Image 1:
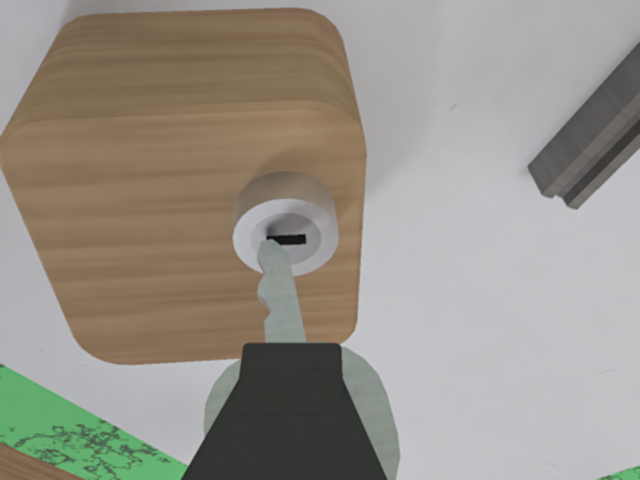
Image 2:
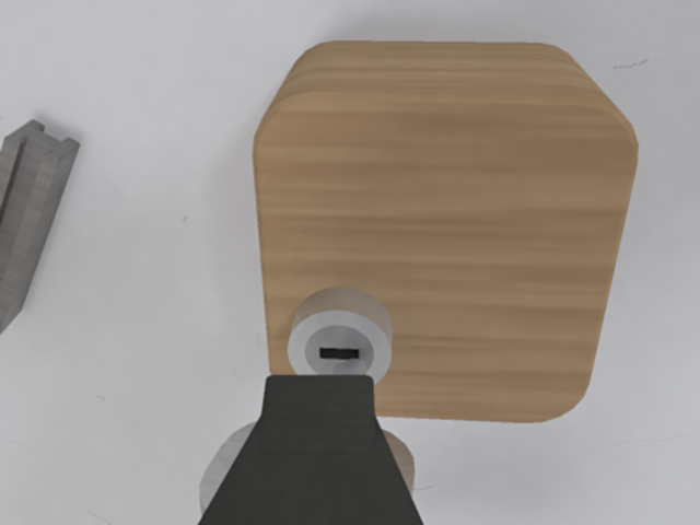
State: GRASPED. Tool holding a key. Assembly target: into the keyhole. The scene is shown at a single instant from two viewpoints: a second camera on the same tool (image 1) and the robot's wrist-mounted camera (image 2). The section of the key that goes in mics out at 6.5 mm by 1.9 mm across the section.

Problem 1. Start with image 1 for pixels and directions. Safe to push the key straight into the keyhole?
Not yet. Tilt the key's rear end 7° to the left and 11° toward the viewer, pivoting on its tip. Move the key 3.4 mm to the right and 0.8 mm away from the viewer. Then push it straight in.
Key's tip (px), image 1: [267, 243]
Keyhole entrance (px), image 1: [286, 240]
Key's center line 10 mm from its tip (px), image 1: [275, 291]
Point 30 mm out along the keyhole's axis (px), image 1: [292, 382]
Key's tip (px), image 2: [357, 363]
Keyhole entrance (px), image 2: [339, 353]
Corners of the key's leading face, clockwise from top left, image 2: [352, 358], [363, 359], [362, 369], [351, 368]
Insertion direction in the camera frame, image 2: [0.07, -0.50, 0.87]
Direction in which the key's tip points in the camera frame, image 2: [0.19, -0.31, 0.93]
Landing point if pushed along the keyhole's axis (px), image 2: [357, 358]
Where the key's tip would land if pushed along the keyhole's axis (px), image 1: [266, 237]
